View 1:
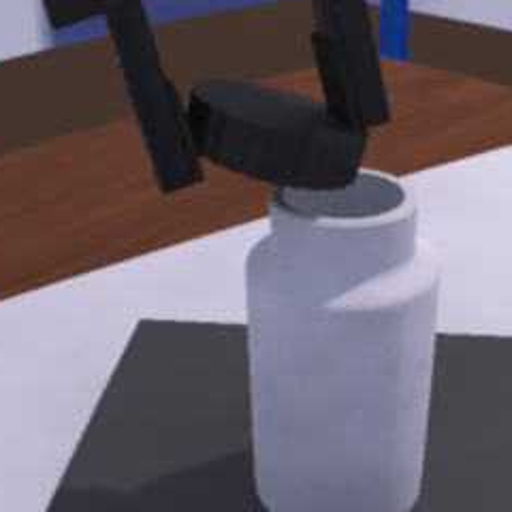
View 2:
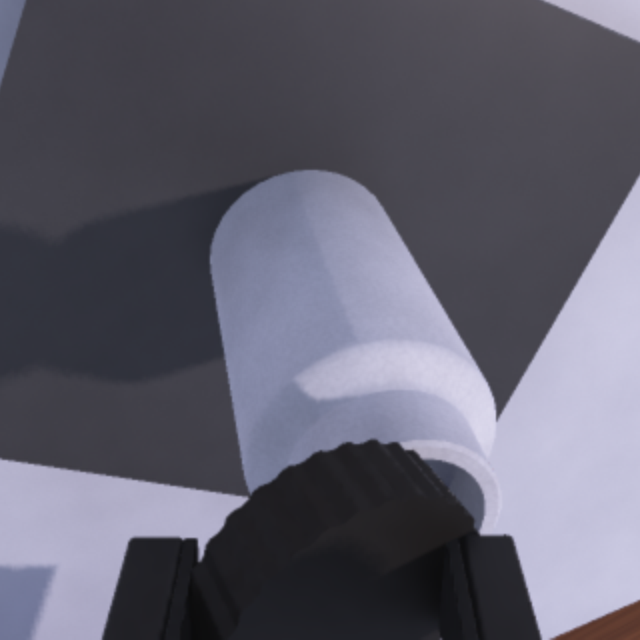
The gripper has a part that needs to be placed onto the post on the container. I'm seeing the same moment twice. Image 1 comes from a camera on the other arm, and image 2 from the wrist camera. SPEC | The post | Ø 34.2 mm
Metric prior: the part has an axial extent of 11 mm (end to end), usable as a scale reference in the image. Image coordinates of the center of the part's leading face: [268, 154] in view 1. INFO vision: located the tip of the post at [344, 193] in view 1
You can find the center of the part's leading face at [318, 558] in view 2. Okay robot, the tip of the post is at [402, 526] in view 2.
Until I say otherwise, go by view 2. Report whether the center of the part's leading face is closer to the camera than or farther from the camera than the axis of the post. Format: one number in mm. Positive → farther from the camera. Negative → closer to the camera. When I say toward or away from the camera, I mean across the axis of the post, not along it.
-11

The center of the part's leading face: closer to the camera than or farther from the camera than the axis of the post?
Closer

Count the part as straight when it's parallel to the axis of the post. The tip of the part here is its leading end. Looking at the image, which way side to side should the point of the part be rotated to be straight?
Right

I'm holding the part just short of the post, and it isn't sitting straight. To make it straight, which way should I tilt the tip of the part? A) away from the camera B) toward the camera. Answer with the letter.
A

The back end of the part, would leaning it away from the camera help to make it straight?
No
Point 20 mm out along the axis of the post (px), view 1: [344, 110]
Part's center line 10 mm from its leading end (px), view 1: [280, 113]
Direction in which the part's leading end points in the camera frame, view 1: [-0.26, 0.86, 0.43]
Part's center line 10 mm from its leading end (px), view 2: [353, 615]
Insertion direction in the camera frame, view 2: [-0.21, -0.40, 0.89]
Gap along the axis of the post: 9 mm
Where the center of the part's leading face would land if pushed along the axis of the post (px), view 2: [306, 509]
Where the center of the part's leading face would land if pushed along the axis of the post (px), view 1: [269, 190]

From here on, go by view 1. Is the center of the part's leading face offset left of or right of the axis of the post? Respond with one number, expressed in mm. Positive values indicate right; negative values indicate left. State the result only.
-17

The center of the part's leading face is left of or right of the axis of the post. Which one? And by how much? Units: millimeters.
Left, 17 mm
